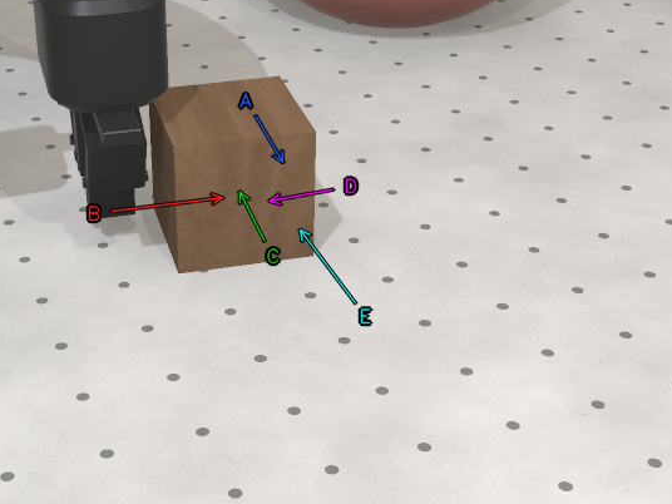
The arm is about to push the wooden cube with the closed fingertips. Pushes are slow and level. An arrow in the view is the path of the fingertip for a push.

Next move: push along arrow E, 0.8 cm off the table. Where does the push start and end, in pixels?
From [355, 302] to [300, 229]

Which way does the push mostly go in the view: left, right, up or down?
up

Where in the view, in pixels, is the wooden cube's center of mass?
[230, 172]

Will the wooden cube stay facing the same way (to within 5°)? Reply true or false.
false
